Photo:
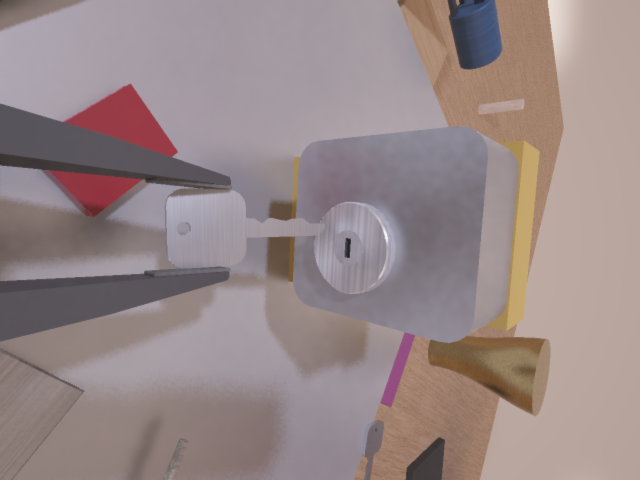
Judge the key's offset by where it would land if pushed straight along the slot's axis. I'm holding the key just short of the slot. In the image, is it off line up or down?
up
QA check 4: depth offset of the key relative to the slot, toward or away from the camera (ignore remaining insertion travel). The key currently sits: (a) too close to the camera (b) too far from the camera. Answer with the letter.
b
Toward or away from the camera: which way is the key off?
Away from the camera
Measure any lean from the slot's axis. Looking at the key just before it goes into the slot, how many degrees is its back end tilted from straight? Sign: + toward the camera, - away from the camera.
-20°
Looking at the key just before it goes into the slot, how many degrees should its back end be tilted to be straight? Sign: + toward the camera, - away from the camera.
+20°
